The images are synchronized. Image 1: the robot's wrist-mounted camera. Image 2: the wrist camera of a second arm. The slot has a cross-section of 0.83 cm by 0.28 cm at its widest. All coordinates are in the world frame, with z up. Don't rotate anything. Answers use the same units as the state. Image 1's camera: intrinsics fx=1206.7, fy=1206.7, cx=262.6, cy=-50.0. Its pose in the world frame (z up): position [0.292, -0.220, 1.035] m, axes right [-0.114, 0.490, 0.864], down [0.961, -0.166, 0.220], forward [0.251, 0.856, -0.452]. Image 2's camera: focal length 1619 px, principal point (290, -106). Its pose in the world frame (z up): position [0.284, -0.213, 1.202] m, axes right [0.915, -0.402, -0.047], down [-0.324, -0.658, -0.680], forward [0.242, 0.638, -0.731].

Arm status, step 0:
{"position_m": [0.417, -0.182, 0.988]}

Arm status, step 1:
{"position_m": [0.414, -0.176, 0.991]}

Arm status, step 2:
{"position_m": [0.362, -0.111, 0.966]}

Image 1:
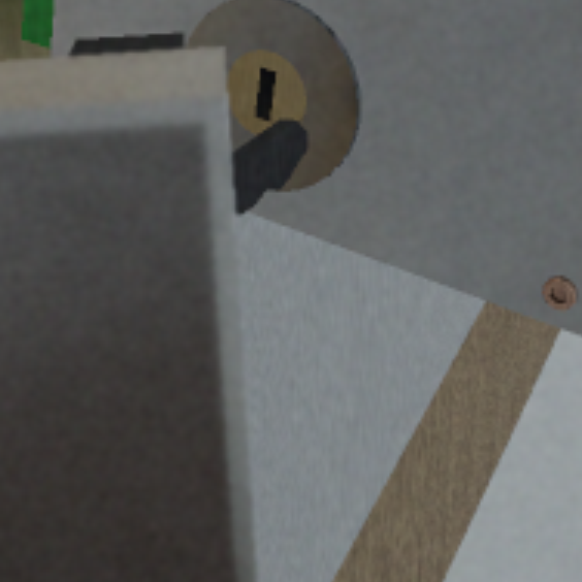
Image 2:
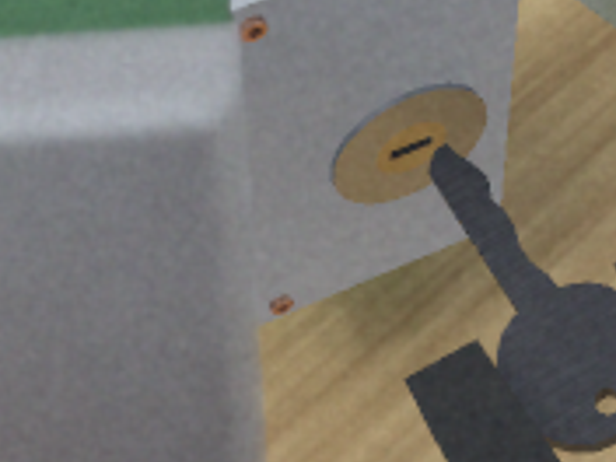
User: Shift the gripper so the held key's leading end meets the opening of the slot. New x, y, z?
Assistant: [0.361, -0.102, 0.955]
